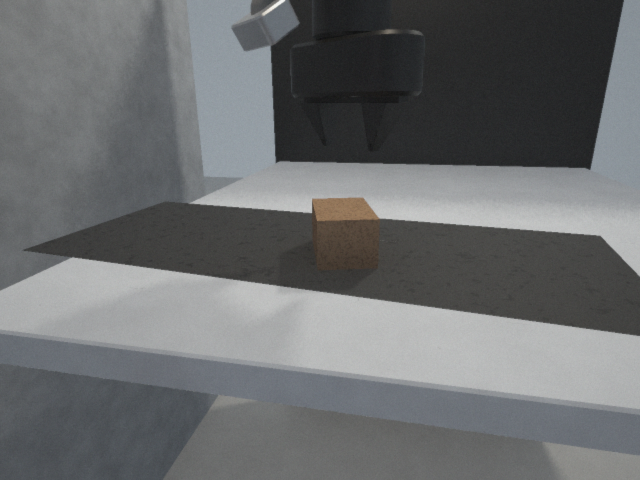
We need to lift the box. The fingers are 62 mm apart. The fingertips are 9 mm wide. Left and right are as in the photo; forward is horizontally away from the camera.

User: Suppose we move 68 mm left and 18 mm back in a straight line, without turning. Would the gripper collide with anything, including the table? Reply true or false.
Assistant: false
